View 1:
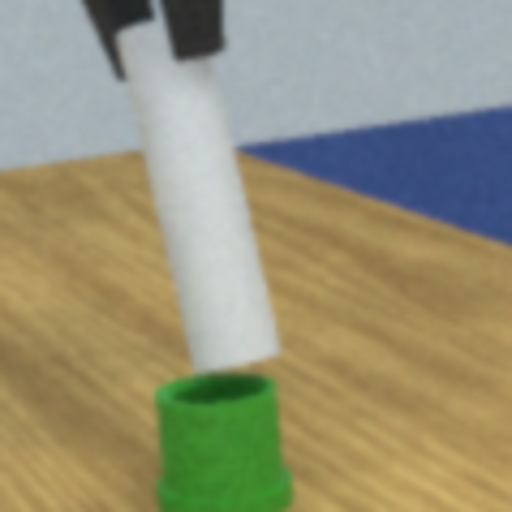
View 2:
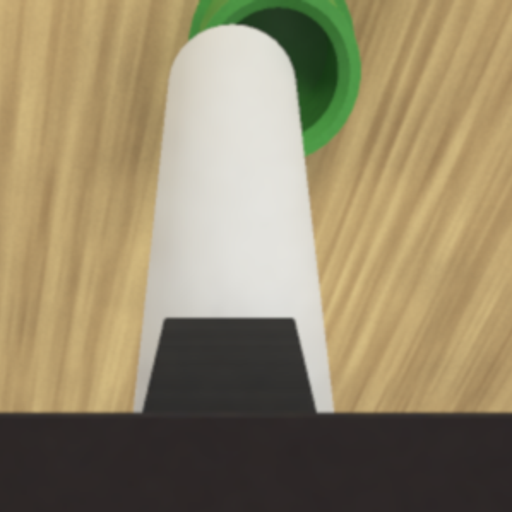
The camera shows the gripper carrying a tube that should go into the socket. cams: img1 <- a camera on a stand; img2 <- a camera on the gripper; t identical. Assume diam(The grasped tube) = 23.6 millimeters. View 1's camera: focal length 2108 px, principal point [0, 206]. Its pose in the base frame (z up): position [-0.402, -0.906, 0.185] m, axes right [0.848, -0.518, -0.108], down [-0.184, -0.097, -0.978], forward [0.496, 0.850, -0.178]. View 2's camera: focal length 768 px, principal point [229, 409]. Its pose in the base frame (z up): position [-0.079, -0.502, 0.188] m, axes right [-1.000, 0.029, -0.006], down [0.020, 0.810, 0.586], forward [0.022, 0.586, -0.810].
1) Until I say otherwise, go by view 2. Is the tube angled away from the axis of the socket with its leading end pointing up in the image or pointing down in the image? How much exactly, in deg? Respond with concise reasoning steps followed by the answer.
Leading end at [232, 90]
50 mm back along its center line: [232, 258]
If it were straight, that would be at [230, 182]
The difference has a component of 79.9 px down in the image
At about 6.84 px/mm, that's 79.9 / 6.84 = 11.7 mm
Its back end leans asin(11.7 / 50) = 14° that way, so its leading end points up in the image
Final answer: 14° up

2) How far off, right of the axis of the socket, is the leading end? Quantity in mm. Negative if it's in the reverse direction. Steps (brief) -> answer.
Leading end at [232, 90], socket at [276, 79]
Gap along the axis ≈ 5.3 mm
Pushed straight in, it lands at [232, 83]
Its miss has a component of 44.1 px left
Scale that way ≈ 5.22 px/mm
Offset = 44.1 / 5.22 = 8.4 mm
Final answer: -8.4

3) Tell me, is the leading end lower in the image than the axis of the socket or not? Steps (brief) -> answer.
Leading end at [232, 90], socket at [276, 79]
Gap along the axis ≈ 5.3 mm
Pushed straight in, it lands at [232, 83]
Its miss has a component of 4.2 px down in the image
Scale that way ≈ 5.52 px/mm
Offset = 4.2 / 5.52 = 0.8 mm
Final answer: yes

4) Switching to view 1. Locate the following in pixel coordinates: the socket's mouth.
[215, 388]

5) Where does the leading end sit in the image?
[238, 361]

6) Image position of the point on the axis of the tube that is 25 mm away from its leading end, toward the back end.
[216, 270]

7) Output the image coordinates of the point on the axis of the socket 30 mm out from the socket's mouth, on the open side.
[205, 278]

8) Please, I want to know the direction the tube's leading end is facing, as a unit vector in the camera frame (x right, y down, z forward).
[0.22, 0.97, -0.03]

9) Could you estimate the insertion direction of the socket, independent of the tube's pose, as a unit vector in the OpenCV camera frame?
[0.11, 0.98, 0.18]

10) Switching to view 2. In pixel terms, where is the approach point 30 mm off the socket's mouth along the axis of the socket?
[284, 123]

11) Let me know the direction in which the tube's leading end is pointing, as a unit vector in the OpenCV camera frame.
[0.00, -0.76, 0.65]

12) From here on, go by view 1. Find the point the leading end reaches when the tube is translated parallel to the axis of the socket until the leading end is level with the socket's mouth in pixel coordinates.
[239, 381]

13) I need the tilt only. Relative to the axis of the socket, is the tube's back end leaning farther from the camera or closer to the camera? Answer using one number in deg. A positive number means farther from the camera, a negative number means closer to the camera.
11

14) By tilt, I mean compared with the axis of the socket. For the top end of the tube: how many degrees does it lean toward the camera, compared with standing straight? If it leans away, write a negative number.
-11°
